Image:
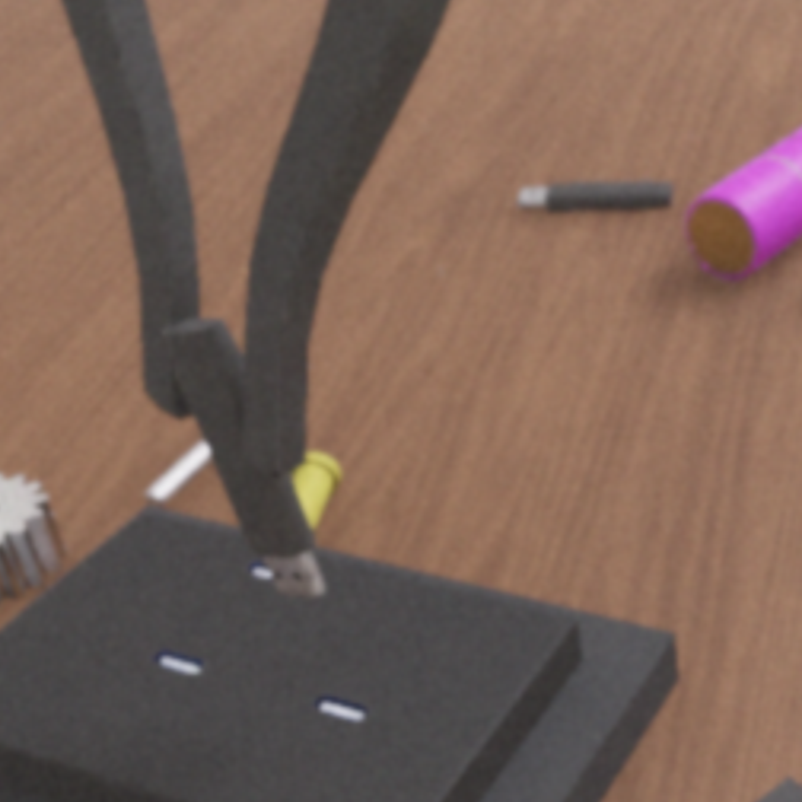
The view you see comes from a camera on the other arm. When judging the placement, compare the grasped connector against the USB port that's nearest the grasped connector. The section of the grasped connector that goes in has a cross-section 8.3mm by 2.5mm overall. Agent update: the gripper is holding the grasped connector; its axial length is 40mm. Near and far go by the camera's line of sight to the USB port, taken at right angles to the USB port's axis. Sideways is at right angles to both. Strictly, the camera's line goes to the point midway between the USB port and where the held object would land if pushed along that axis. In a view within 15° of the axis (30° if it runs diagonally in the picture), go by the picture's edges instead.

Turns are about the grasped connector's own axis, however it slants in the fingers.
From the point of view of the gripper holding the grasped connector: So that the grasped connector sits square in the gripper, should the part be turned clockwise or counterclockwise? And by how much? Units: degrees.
clockwise, 11°
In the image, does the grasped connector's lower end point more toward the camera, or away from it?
away
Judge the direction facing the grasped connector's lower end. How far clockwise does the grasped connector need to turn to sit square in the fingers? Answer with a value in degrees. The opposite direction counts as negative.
-11
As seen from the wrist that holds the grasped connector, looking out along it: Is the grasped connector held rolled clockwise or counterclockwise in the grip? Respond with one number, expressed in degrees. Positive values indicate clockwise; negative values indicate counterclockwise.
-11
